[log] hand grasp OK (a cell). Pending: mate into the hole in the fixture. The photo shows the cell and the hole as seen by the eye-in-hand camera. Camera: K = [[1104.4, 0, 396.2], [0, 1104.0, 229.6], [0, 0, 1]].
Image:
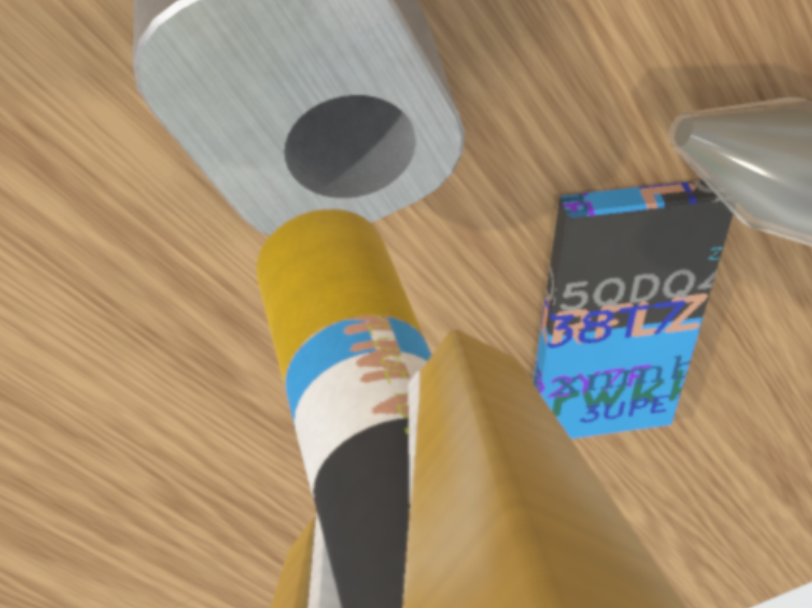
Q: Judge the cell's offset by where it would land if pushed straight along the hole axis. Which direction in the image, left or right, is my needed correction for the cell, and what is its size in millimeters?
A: Right, 5.9 mm

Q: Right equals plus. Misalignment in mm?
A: -5.9 mm

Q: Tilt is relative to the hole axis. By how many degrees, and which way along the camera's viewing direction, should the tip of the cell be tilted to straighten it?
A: 7° toward the camera

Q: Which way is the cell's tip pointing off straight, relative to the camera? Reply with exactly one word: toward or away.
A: away

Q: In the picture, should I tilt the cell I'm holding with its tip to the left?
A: No

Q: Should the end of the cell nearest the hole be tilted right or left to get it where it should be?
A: right

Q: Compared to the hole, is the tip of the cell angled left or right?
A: Left.

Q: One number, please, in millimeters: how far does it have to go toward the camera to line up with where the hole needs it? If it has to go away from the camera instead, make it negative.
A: -5.9 mm
